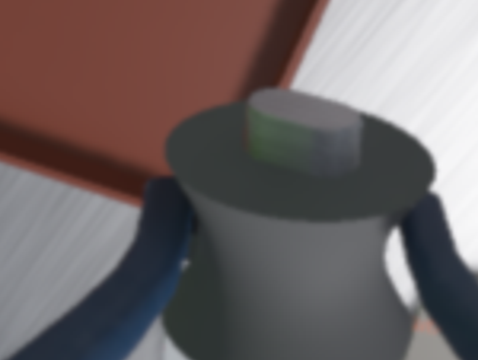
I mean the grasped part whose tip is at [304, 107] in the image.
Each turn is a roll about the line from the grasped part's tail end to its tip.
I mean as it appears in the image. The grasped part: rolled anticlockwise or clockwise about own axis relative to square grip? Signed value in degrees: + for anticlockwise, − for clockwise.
-28
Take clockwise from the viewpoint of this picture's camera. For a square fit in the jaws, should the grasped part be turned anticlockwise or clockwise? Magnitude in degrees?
anticlockwise, 28 deg
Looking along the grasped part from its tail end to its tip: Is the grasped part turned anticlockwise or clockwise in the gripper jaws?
anticlockwise
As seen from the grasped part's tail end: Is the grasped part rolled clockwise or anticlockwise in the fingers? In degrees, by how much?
anticlockwise, 28 deg
